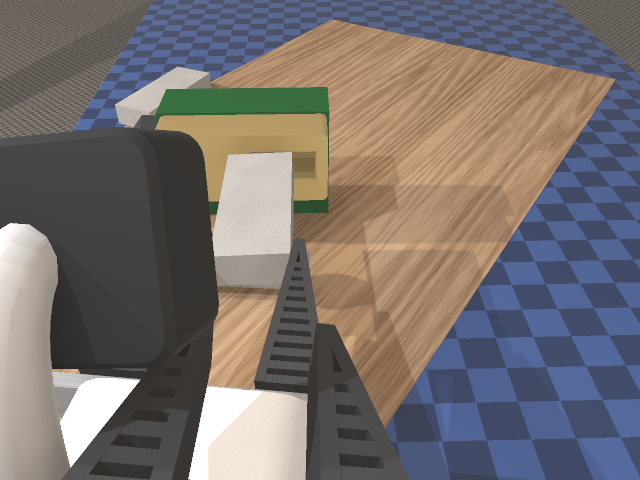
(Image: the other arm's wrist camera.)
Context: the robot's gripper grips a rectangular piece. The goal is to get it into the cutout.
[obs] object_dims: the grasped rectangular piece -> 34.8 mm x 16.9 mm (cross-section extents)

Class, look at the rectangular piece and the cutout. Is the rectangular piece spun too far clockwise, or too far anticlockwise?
anticlockwise
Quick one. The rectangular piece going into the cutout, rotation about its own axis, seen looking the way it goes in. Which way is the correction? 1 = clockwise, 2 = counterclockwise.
1
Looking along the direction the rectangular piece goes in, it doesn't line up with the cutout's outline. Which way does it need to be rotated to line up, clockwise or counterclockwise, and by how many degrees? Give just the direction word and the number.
clockwise 2
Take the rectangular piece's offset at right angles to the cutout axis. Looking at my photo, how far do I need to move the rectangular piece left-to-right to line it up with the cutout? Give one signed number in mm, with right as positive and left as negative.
+13 mm
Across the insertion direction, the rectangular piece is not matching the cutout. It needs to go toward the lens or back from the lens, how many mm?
Back from the lens, 4 mm.
